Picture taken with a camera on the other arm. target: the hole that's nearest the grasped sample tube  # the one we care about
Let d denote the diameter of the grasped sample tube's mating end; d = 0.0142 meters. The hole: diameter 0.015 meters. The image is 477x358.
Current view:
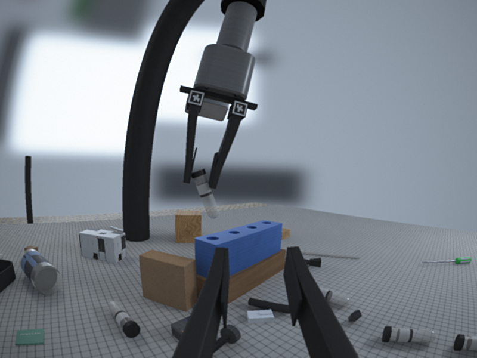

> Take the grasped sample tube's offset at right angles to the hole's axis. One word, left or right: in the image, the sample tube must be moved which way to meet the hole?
left
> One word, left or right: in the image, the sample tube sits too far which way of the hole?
right
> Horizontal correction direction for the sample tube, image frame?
left
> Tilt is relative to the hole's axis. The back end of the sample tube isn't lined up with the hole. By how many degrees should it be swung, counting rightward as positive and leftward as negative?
+21°
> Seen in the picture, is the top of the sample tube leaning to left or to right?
left
